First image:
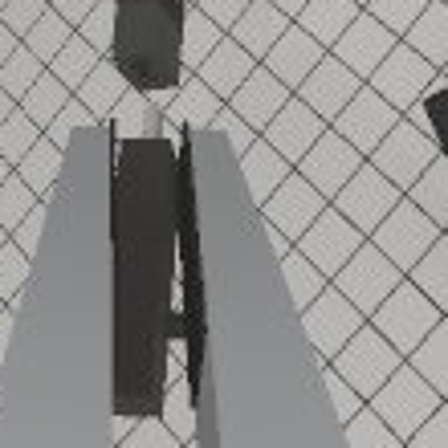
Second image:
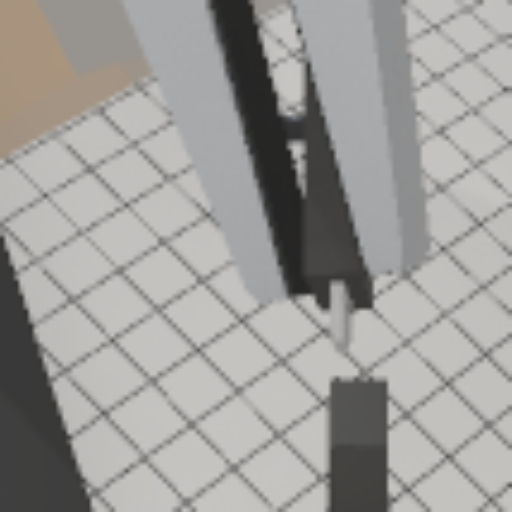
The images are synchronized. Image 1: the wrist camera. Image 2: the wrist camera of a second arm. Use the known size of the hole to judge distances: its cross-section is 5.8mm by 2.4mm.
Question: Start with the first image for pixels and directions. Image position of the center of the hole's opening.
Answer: [145, 72]
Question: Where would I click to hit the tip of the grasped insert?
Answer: [155, 107]
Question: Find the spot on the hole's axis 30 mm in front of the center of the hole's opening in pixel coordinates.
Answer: [126, 301]
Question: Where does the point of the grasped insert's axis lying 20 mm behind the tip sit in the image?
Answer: [143, 261]
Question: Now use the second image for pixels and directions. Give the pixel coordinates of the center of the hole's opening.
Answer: [357, 395]
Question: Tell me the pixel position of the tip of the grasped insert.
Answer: [340, 347]
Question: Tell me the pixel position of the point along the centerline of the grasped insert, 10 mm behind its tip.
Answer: [339, 263]
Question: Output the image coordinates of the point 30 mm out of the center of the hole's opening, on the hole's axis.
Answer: [354, 148]
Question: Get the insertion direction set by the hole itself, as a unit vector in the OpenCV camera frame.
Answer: [-0.02, 0.97, -0.25]
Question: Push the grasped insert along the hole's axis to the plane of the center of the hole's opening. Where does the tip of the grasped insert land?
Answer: [340, 394]
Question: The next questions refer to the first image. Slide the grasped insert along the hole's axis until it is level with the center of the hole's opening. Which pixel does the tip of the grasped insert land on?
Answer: [158, 69]
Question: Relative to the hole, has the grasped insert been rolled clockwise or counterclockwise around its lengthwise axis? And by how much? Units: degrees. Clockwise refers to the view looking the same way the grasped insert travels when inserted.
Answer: Unclear from this view: somewhere between 40 degrees clockwise and 5 degrees counterclockwise. A closer look or another angle would help.
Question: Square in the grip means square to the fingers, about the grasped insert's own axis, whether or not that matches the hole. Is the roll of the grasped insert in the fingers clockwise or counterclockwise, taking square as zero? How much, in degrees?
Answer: Hard to tell from this view: probably between 16 degrees clockwise and 30 degrees counterclockwise. A closer look or another angle would help.
